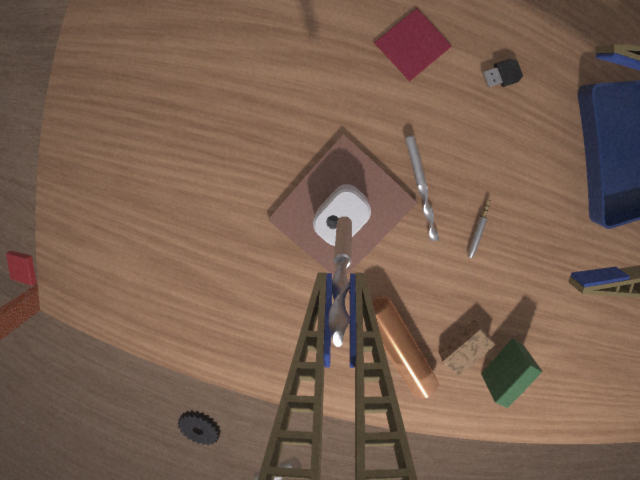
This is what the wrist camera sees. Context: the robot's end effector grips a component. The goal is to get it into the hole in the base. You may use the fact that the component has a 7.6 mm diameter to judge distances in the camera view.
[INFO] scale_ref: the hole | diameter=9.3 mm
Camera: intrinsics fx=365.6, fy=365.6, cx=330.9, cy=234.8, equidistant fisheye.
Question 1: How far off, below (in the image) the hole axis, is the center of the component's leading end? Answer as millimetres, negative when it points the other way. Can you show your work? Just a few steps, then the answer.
Leading end at (344, 222), hole at (333, 222)
Gap along the axis ≈ 57.4 mm
Pushed straight in, it lands at (344, 199)
Its miss has a component of 22.4 px up in the image
Scale that way ≈ 1.47 px/mm
Offset = 22.4 / 1.47 = 15.2 mm
=> -15.2

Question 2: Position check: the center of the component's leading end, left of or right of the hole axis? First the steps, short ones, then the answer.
Leading end at (344, 222), hole at (333, 222)
Gap along the axis ≈ 57.4 mm
Pushed straight in, it lands at (344, 199)
Its miss has a component of 11.2 px right
Scale that way ≈ 1.51 px/mm
Offset = 11.2 / 1.51 = 7.4 mm
=> right

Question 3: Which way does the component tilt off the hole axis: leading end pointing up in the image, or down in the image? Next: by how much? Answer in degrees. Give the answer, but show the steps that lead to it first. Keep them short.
Leading end at (344, 222)
50 mm back along its center line: (341, 282)
If it were straight, that would be at (344, 256)
The difference has a component of 26.9 px down in the image
At about 2.42 px/mm, that's 26.9 / 2.42 = 11.1 mm
Its back end leans asin(11.1 / 50) = 13° that way, so its leading end points up in the image
=> 13° up

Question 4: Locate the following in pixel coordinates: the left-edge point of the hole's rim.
(326, 221)

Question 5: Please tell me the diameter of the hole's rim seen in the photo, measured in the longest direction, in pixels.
14

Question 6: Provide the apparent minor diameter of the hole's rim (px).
13

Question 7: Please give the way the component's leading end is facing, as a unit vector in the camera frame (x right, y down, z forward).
[0.05, -0.50, 0.87]

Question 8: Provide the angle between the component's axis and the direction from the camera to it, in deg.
28

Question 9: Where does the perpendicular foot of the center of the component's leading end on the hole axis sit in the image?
(329, 250)
